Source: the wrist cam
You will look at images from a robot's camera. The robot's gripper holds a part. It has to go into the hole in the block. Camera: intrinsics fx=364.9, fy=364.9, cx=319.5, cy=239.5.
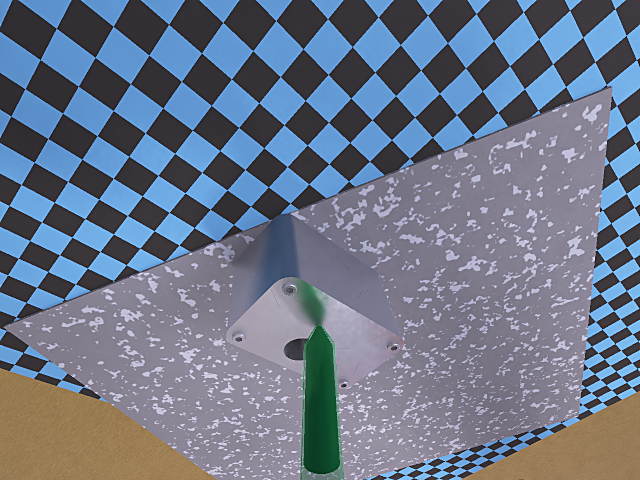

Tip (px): [319, 326]
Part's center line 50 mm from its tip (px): [321, 454]
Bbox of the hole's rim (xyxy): [283, 338, 317, 360]
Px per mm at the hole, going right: 2.4
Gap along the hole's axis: 0.3 mm
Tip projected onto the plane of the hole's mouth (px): [318, 326]
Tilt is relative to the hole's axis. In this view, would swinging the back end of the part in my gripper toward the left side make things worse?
Yes
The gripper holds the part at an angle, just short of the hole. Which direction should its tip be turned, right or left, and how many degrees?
Left, 5 degrees
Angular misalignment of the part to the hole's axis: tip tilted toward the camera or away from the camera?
Away
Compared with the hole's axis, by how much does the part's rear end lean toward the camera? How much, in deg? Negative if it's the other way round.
6
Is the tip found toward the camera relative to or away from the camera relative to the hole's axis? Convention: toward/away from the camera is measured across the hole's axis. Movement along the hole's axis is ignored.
Toward
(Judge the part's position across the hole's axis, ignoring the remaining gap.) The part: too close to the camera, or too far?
Too close
